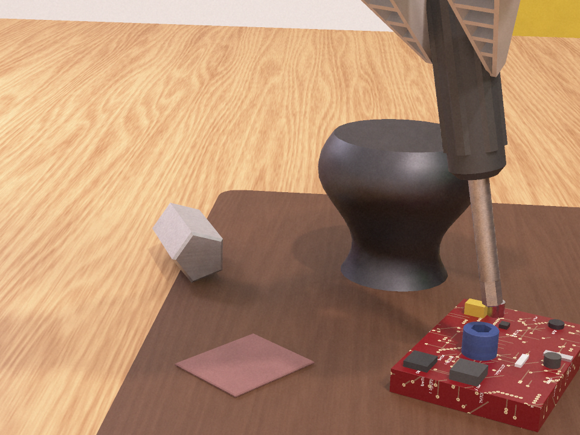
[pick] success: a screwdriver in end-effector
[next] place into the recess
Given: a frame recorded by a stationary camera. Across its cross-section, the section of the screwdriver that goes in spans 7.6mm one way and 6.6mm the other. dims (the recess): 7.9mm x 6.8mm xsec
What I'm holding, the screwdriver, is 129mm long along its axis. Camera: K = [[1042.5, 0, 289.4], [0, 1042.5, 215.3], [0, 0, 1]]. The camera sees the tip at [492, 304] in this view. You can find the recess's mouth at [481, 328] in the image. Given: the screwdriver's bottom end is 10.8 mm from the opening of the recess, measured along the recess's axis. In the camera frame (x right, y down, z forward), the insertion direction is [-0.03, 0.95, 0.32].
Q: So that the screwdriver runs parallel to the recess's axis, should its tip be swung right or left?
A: Left
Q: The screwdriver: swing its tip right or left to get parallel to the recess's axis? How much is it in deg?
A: 11° left
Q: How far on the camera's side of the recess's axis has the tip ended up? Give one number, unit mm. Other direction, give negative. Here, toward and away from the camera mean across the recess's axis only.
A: +1.2
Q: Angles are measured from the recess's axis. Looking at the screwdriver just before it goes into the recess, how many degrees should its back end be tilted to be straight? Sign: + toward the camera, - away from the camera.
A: +2°
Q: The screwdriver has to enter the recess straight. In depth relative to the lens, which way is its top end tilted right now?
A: Away from the lens
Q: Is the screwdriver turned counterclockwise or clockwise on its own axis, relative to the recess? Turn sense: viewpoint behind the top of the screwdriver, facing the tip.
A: Clockwise
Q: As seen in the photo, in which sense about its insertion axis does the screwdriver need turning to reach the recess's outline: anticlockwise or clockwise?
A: anticlockwise
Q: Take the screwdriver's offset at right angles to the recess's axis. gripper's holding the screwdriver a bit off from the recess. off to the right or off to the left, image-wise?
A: to the right
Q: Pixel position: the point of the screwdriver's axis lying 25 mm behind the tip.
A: [485, 240]
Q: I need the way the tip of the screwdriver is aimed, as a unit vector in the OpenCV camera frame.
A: [0.15, 0.96, 0.24]
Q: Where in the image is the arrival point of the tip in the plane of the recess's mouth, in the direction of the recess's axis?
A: [490, 330]
